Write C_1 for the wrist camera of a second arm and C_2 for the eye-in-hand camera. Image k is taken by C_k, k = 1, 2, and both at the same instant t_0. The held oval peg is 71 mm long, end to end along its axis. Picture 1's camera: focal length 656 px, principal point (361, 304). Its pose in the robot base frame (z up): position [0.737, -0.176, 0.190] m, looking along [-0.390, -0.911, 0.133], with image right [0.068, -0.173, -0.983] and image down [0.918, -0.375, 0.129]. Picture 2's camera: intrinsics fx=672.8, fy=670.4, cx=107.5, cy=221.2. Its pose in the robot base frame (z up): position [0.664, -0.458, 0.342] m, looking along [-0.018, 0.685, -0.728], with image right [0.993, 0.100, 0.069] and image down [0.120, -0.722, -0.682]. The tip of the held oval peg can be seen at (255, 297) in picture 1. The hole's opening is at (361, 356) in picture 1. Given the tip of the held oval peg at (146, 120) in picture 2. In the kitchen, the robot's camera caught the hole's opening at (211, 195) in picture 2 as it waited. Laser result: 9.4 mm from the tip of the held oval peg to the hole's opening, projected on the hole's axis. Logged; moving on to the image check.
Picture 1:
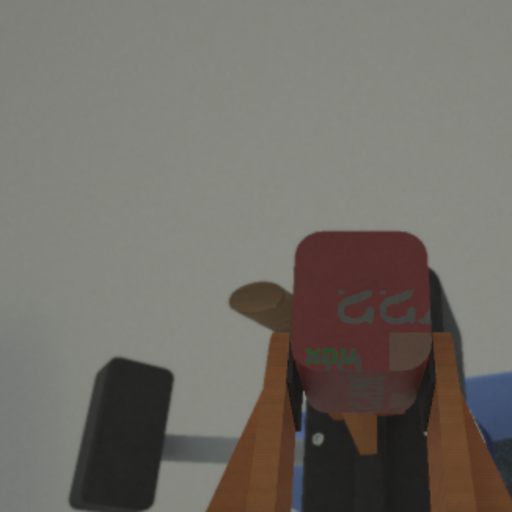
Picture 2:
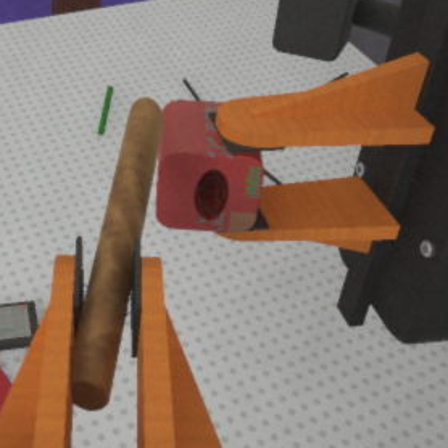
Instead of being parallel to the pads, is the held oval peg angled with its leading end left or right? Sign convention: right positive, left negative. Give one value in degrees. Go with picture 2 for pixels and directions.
10

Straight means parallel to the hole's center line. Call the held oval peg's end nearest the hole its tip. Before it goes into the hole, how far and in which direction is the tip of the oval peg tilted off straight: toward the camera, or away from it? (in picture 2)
19° toward the camera

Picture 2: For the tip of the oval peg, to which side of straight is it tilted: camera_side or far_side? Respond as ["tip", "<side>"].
["tip", "camera_side"]

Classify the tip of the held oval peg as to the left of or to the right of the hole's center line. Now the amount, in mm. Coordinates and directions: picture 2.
17 mm left

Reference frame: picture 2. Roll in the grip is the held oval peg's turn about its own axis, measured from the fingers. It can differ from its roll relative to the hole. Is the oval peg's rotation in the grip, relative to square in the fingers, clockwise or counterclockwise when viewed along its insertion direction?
Counterclockwise

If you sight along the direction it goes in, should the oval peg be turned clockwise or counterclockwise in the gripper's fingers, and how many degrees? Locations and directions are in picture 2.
Clockwise, 2 degrees

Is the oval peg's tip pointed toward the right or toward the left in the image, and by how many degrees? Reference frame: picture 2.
Toward the right, 7°

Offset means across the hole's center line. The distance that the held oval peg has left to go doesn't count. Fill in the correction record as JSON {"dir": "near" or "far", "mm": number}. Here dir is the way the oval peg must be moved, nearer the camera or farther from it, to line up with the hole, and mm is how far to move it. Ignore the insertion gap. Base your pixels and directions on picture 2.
{"dir": "far", "mm": 29}

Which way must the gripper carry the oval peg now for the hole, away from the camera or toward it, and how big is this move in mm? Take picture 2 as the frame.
Away from the camera, 29 mm.

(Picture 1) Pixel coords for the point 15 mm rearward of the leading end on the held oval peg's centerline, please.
(280, 312)

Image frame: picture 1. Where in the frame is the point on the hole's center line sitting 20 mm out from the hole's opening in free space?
(361, 380)

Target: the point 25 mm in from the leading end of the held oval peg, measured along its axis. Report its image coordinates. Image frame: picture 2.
(128, 200)

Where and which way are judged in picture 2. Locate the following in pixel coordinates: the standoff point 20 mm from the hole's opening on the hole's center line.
(214, 239)

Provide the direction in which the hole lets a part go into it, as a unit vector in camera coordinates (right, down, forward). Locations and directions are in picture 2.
[0.09, -0.59, 0.80]

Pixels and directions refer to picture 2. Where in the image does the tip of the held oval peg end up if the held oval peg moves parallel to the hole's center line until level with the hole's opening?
(147, 102)

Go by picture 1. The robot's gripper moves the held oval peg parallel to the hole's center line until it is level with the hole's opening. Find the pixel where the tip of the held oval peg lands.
(249, 282)
